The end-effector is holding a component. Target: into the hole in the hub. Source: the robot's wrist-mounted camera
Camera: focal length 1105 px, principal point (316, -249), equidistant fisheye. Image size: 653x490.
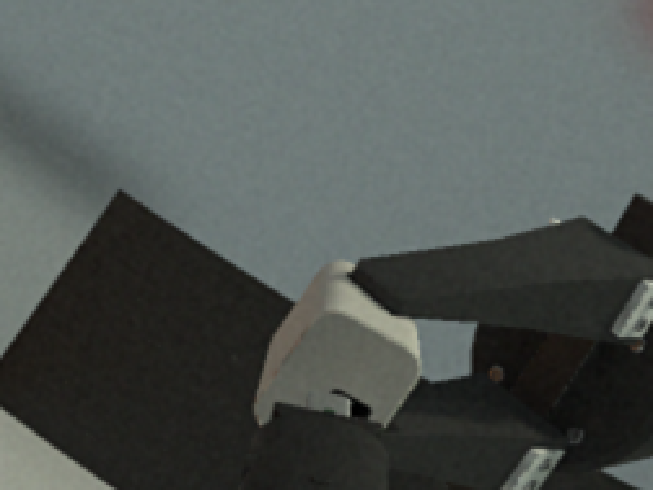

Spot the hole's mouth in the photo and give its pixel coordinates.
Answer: (346, 409)
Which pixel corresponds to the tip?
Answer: (327, 401)
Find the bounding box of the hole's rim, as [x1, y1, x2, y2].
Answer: [320, 389, 371, 429]
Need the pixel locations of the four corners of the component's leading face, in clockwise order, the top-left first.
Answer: (313, 389), (345, 396), (341, 413), (309, 406)
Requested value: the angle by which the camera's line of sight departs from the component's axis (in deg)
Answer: 25 deg
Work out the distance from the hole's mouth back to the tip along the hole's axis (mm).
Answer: 6.6 mm
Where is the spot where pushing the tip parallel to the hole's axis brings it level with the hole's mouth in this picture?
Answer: (329, 389)
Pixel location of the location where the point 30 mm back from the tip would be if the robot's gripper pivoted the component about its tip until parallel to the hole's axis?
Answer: (321, 464)
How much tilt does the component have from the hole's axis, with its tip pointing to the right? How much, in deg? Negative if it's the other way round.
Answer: 1
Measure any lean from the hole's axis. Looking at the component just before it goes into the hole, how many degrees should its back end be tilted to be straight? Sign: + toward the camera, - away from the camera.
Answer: +3°
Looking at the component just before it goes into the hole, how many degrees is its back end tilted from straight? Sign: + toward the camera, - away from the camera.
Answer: -3°
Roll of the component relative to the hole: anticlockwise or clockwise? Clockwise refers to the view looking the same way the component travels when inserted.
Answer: anticlockwise
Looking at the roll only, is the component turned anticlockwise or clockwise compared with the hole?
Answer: anticlockwise
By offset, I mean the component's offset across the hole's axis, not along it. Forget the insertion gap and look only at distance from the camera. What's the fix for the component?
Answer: Move it away from the camera.
